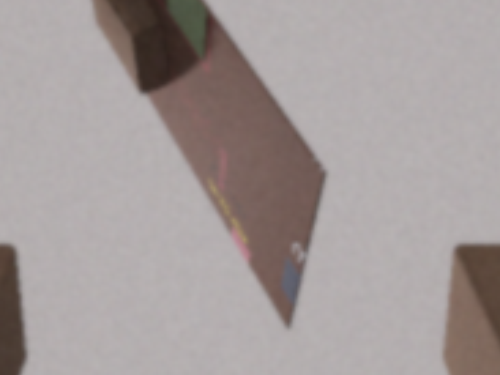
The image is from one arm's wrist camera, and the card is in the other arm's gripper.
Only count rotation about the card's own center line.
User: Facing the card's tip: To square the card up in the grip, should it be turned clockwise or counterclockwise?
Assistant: Counterclockwise
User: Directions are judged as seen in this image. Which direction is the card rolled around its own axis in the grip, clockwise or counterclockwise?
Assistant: Clockwise
